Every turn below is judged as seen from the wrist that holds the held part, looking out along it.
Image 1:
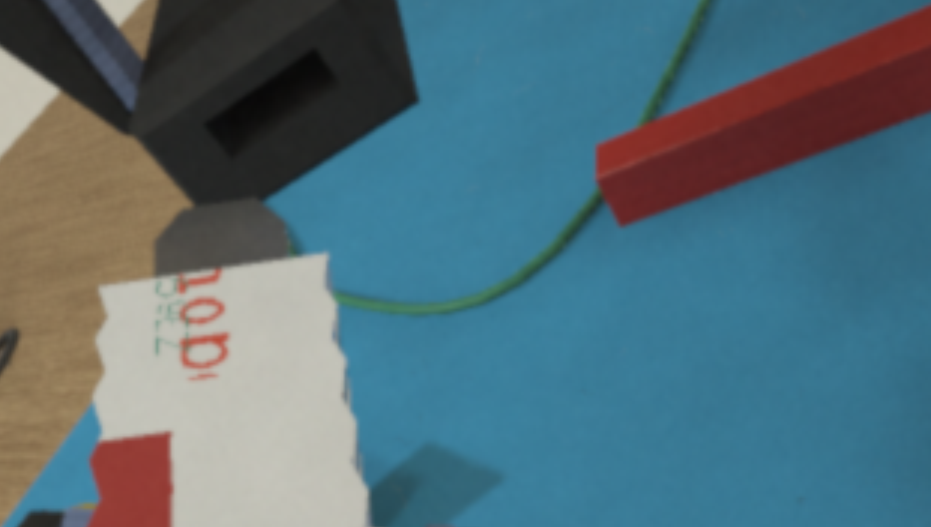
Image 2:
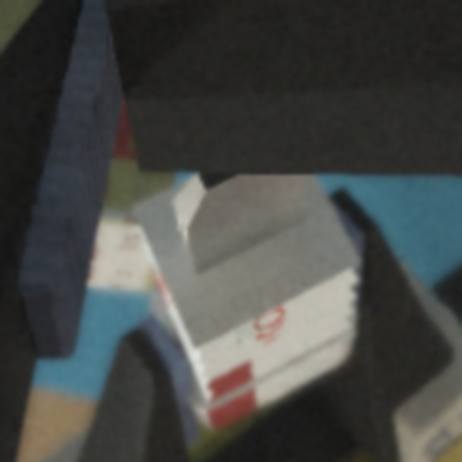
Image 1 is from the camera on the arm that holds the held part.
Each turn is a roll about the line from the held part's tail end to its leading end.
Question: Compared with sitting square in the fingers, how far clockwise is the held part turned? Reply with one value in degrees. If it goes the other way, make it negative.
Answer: -10
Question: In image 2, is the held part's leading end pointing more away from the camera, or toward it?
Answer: toward
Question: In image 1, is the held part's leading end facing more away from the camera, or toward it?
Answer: away
